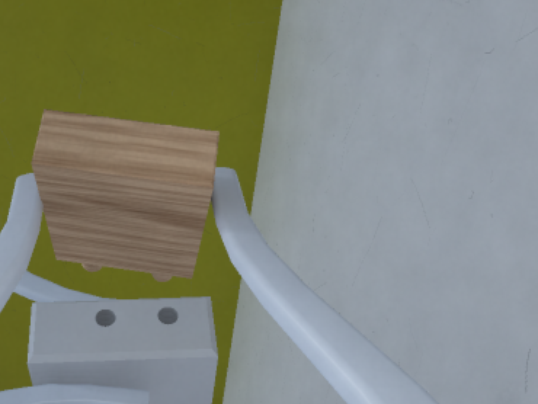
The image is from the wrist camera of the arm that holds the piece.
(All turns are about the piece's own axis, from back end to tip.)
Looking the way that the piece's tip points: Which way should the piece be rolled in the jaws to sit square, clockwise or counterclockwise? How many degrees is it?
10° counterclockwise
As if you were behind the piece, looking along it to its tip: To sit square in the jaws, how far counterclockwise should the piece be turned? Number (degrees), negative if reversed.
10
